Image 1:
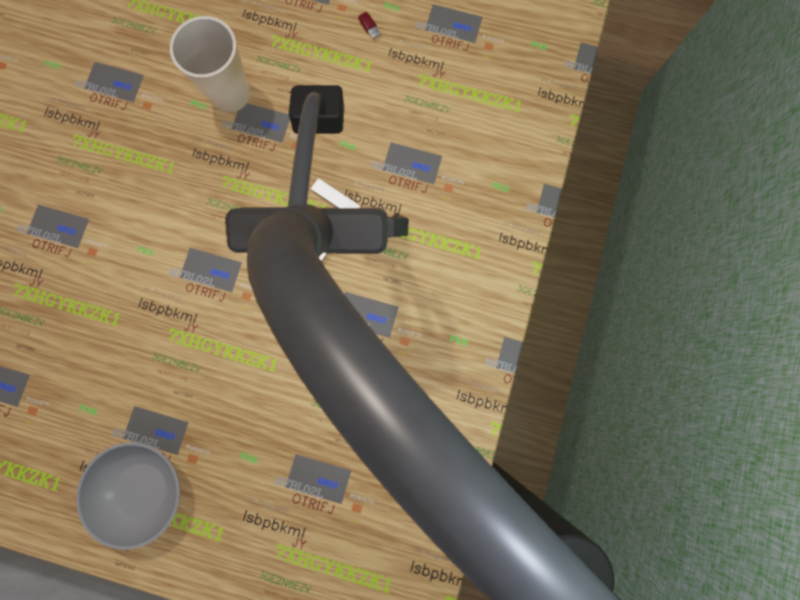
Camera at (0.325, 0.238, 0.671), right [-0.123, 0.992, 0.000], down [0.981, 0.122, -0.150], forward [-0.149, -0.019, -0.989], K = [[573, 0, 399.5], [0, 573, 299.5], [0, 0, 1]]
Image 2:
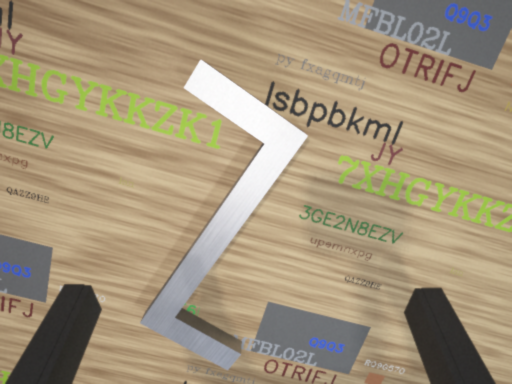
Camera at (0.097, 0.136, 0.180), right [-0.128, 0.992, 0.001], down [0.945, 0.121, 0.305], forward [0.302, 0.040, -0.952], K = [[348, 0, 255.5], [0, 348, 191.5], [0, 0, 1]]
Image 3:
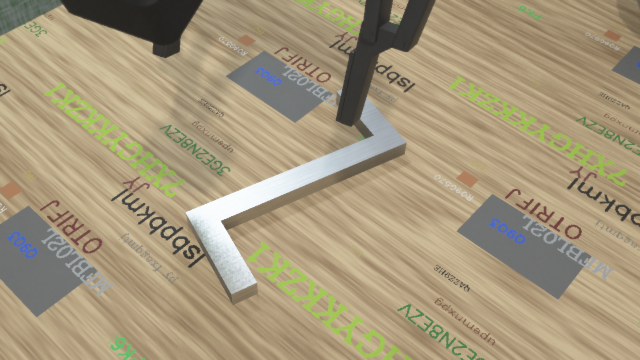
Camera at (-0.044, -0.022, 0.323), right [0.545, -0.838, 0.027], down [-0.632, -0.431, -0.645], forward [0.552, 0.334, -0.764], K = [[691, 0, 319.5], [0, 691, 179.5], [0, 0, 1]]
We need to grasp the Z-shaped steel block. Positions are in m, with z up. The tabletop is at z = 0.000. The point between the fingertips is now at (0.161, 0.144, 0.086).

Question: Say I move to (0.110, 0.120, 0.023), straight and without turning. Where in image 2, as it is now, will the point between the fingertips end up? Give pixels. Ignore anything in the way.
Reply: (215, 106)

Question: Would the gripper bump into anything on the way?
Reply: No.
